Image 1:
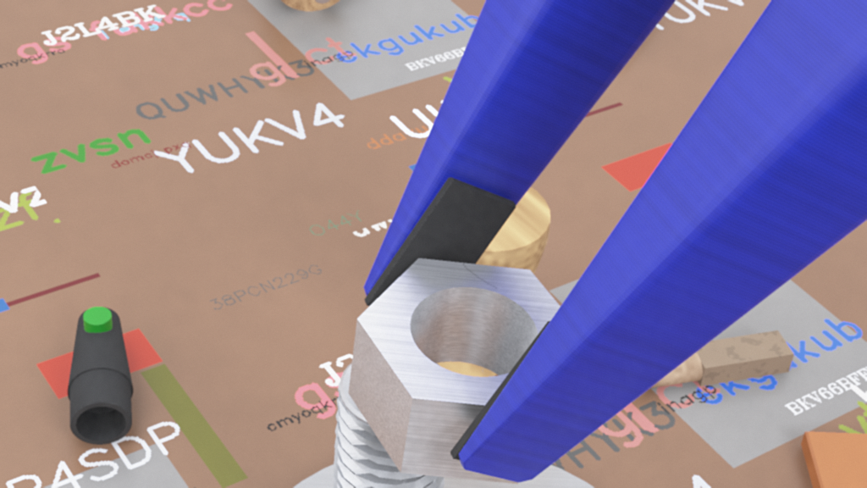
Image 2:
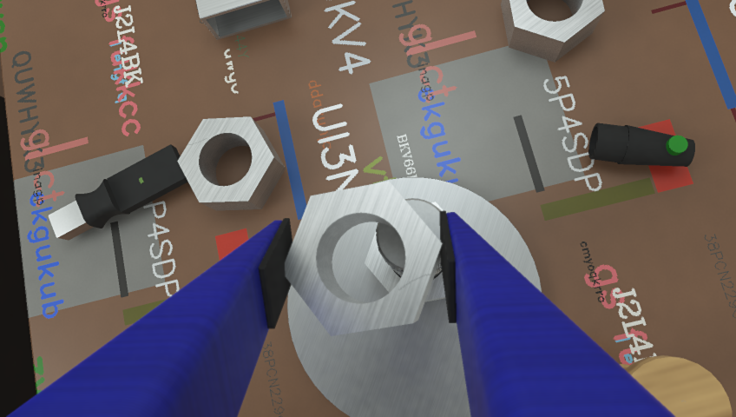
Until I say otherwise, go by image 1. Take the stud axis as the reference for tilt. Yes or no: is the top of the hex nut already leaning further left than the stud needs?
no

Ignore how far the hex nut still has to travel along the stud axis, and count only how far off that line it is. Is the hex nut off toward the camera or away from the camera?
toward the camera

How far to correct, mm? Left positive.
13.1 mm
